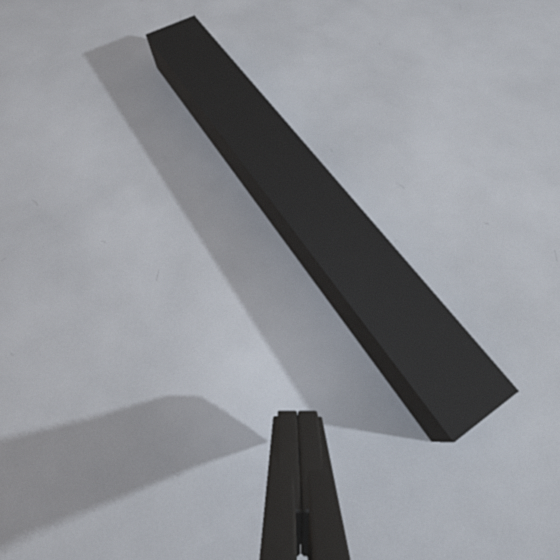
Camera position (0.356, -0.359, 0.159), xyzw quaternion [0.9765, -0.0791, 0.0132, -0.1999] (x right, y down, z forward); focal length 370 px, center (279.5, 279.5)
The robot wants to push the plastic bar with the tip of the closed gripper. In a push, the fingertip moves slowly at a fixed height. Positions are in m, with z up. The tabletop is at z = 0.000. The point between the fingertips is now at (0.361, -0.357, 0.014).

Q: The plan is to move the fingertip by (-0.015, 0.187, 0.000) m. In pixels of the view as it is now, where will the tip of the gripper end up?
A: (210, 77)

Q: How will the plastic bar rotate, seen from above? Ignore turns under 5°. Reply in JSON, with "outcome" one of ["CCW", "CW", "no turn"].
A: {"outcome": "CW"}
